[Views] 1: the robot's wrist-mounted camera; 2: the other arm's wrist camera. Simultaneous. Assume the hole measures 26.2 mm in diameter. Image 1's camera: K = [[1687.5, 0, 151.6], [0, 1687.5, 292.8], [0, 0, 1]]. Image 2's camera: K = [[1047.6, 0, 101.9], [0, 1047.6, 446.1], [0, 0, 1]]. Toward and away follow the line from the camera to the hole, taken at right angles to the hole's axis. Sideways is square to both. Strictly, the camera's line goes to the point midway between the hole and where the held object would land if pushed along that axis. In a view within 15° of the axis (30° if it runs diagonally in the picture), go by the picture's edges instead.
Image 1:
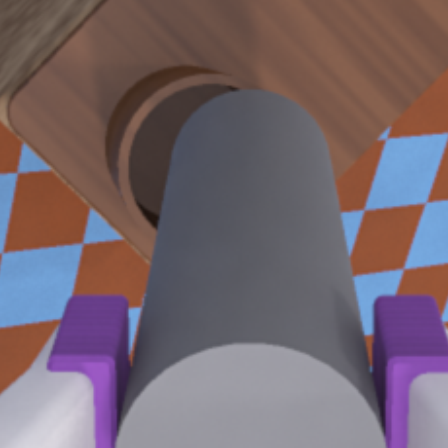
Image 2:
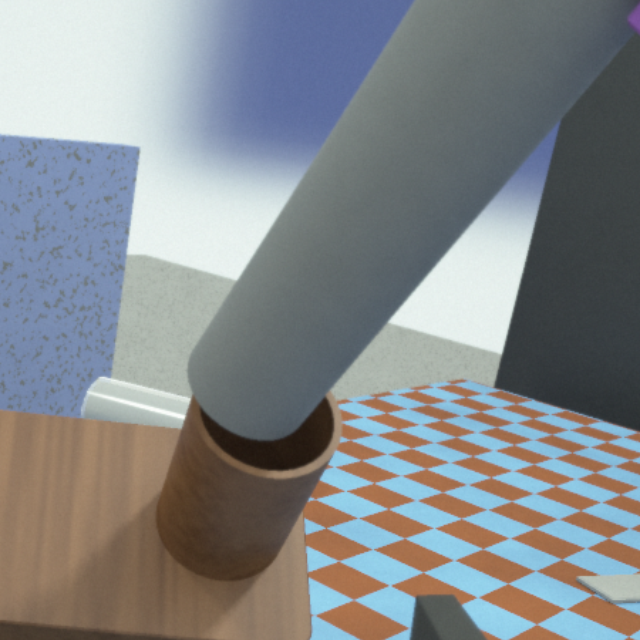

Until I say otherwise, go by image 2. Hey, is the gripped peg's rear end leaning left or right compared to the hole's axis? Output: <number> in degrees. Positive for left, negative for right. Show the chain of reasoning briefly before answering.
Tip at [247, 384]
50 mm back along its center line: [386, 197]
If it were straight, that would be at [324, 187]
The difference has a component of 60.7 px right
At about 6.67 px/mm, that's 60.7 / 6.67 = 9.1 mm
Its rear end leans asin(9.1 / 50) = 10° that way, so its tip points left
Answer: -10
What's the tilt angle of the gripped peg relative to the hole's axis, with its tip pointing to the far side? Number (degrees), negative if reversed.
-4
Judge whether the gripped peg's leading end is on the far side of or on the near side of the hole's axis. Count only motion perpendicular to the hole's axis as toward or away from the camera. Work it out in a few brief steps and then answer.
Tip at [247, 384], hole at [267, 412]
Gap along the axis ≈ 2.6 mm
Pushed straight in, it lands at [244, 393]
Its miss has a component of 10.1 px to the far side
Scale that way ≈ 4.1 px/mm
Offset = 10.1 / 4.1 = 2.5 mm
Answer: far side
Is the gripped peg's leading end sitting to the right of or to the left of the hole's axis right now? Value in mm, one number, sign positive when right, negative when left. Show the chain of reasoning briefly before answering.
Tip at [247, 384], hole at [267, 412]
Gap along the axis ≈ 2.6 mm
Pushed straight in, it lands at [244, 393]
Its miss has a component of 28.3 px left
Scale that way ≈ 5.27 px/mm
Offset = 28.3 / 5.27 = 5.4 mm
Answer: -5.4
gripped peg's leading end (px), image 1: [250, 168]
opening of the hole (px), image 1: [211, 167]
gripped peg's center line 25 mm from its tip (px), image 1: [250, 209]
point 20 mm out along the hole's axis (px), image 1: [226, 179]
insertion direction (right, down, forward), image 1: [-0.08, -0.16, 0.98]
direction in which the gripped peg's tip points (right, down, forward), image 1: [0.06, -0.31, 0.95]
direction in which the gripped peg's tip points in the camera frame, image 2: [-0.31, 0.52, 0.79]
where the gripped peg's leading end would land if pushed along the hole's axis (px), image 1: [248, 166]
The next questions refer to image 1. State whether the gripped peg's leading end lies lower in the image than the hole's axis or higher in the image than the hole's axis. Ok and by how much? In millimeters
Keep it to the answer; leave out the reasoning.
0.1 mm higher
